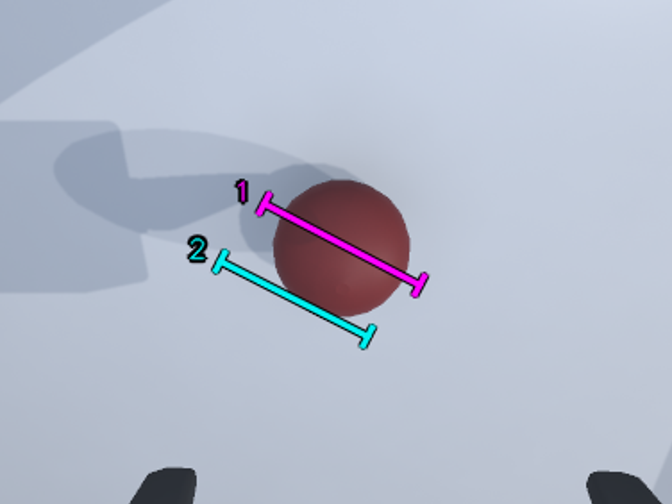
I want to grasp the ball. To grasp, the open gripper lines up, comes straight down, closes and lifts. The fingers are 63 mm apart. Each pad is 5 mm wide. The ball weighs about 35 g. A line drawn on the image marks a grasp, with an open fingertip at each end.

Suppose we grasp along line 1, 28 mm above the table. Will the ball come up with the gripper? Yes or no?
Yes
